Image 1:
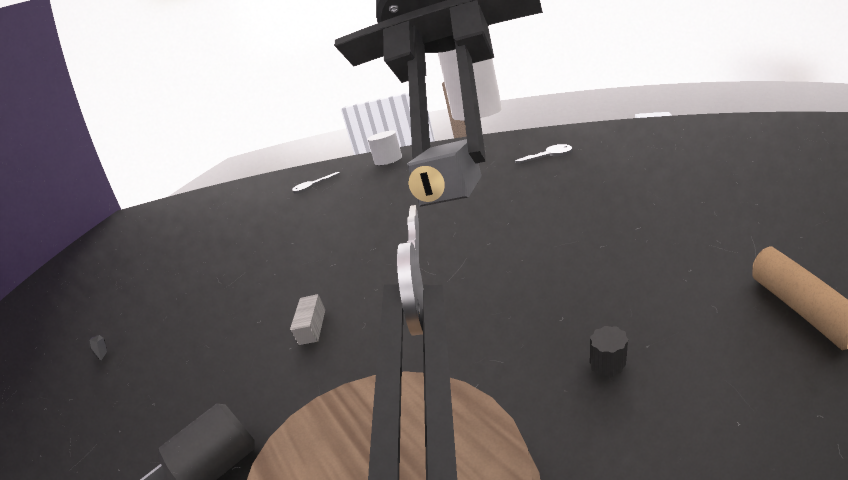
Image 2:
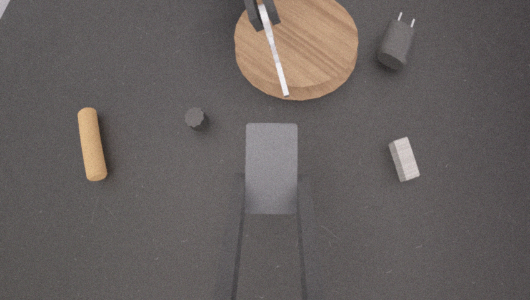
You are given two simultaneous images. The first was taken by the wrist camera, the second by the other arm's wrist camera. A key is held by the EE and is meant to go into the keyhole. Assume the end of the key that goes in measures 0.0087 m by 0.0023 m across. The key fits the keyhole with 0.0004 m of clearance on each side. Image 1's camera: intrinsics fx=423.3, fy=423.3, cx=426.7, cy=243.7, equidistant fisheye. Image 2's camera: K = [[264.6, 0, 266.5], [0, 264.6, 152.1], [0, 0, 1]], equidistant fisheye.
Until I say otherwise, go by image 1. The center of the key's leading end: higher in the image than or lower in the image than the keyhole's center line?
lower
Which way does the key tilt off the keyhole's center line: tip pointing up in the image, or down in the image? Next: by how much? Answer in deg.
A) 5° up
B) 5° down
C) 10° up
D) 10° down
C
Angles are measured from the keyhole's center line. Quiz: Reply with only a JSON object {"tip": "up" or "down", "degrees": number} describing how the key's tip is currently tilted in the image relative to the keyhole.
{"tip": "up", "degrees": 10}
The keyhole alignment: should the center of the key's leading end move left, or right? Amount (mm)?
right, 0.8 mm
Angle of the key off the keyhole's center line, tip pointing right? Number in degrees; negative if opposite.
-16
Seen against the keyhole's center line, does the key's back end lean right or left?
right
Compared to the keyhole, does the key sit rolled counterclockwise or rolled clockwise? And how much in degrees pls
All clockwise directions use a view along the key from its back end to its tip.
clockwise, 7°
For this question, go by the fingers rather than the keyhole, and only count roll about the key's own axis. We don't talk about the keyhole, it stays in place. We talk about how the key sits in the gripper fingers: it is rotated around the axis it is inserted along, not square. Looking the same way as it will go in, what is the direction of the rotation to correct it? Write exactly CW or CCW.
CW
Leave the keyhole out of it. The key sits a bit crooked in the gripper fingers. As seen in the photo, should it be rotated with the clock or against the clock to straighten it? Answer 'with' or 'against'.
with
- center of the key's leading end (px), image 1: [413, 208]
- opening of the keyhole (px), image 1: [426, 184]
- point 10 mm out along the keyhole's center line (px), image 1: [419, 190]
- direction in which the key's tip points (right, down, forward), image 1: [-0.02, -0.55, 0.84]
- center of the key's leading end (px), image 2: [286, 96]
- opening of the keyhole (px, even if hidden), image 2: [282, 126]
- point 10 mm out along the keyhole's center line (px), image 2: [282, 104]
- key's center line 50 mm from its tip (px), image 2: [265, 21]
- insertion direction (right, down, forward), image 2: [-0.01, 1.00, -0.04]
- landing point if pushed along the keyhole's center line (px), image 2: [286, 127]
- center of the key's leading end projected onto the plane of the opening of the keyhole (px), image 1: [424, 196]
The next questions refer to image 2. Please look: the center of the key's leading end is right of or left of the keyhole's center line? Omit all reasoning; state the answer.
right
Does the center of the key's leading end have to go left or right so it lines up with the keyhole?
left
